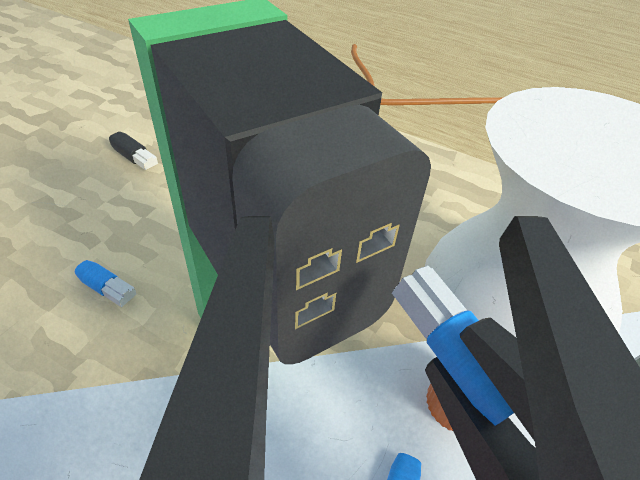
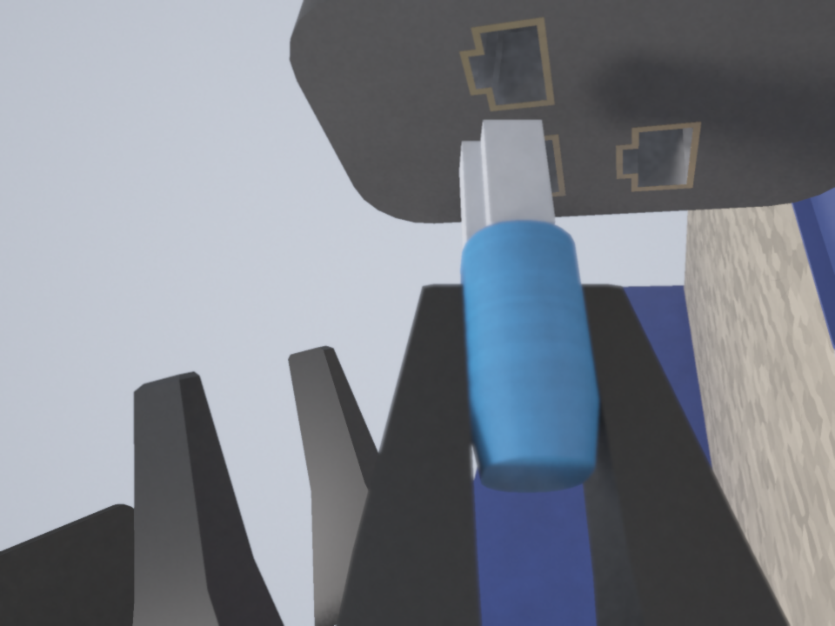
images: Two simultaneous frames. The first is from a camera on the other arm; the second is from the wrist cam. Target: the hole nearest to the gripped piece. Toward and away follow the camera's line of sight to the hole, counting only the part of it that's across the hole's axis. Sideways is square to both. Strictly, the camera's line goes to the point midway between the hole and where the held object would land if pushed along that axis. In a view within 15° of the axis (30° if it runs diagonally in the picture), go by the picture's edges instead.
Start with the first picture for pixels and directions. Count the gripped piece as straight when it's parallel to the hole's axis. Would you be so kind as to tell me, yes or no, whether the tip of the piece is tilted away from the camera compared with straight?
No
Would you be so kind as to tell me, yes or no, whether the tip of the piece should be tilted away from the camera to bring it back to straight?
Yes
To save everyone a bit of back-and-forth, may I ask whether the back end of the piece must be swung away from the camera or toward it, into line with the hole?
Toward
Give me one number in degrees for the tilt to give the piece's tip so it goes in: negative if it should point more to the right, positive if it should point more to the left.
+4.7°
